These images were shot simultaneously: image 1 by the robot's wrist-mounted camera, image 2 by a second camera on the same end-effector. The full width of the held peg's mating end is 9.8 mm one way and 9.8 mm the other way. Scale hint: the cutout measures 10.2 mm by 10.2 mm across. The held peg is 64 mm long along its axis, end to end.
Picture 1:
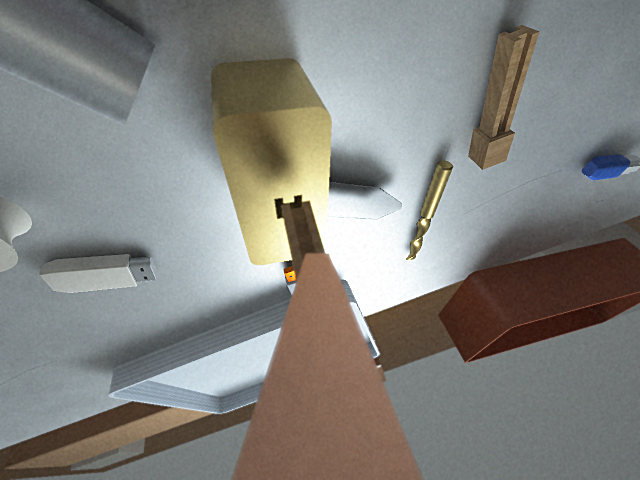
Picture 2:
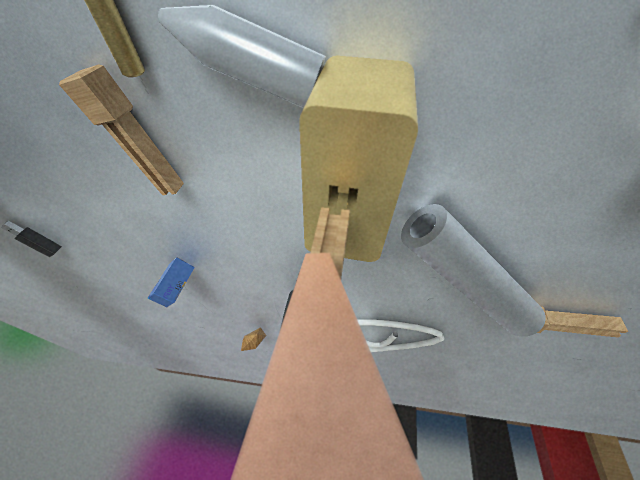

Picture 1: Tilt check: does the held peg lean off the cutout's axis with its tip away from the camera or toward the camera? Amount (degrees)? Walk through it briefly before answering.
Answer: Tip at [296, 212]
10 mm back along its center line: [302, 234]
If it were straight, that would be at [302, 233]
The difference has a component of 0.7 px away from the camera
At about 2.03 px/mm, that's 0.7 / 2.03 = 0.3 mm
Its tail end leans asin(0.3 / 10) = 2° that way, so its tip points toward the camera
Answer: Toward, 2°
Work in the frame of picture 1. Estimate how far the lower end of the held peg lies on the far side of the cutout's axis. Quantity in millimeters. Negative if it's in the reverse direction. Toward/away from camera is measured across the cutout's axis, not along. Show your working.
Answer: Picture 1: tip at [296, 212], cutout at [289, 207]
Picture 2: tip at [335, 218], cutout at [342, 197]
Let g be the gap along the axis, d the offset away from picture 1's camera, and s the offset to the right in picture 1
s ≈ 2.0 mm
In picture 1 it looks 2.3 mm out along the axis: 0.68 g + 0.73 d - 0.01 s = 2.3
In picture 2 it looks 7.7 mm out along the axis: 0.67 g - 0.73 d + 0.16 s = 7.7
Solving: g = 7.2 mm, d = -3.5 mm
Answer: -3.5
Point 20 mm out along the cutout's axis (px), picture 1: [300, 248]
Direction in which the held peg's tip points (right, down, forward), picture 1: [-0.23, -0.77, 0.60]
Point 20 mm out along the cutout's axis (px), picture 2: [334, 239]
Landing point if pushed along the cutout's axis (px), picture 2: [338, 205]
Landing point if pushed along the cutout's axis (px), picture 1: [292, 198]
